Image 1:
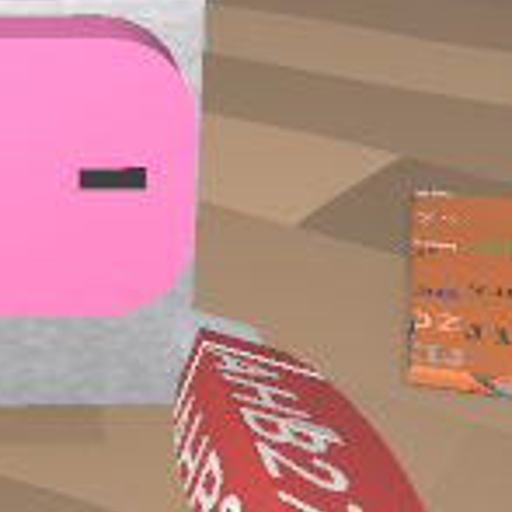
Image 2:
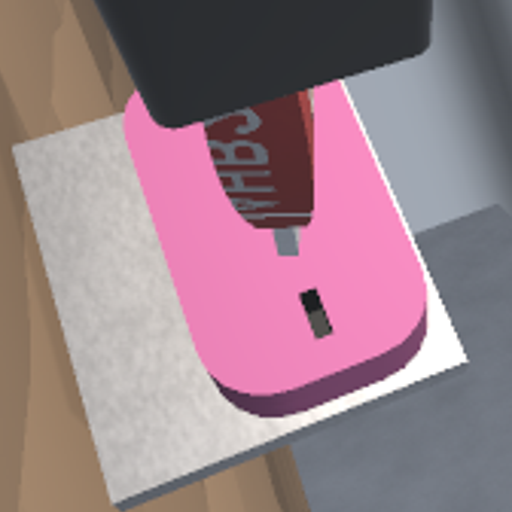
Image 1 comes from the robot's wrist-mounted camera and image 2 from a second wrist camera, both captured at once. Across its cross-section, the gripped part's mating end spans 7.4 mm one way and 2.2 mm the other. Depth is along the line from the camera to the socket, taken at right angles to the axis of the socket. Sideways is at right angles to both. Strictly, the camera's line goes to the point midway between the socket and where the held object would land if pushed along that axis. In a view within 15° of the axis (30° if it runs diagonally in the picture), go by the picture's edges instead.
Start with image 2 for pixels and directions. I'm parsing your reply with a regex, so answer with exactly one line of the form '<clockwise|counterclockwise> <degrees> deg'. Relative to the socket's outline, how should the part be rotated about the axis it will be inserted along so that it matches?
counterclockwise 19 deg
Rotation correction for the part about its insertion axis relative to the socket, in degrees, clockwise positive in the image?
-19
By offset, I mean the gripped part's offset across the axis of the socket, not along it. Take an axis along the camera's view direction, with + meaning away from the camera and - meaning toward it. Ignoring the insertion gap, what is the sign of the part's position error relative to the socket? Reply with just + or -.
-
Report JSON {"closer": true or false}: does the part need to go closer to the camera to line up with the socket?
{"closer": false}
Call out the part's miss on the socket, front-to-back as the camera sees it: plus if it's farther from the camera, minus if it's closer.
-5 mm
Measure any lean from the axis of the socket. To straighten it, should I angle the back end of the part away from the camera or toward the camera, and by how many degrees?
Away from the camera, 3 degrees
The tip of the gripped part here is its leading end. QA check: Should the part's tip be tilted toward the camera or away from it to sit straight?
The tip should be tilted 3° toward the camera.
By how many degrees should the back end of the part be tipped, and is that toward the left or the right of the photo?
2°, toward the left.
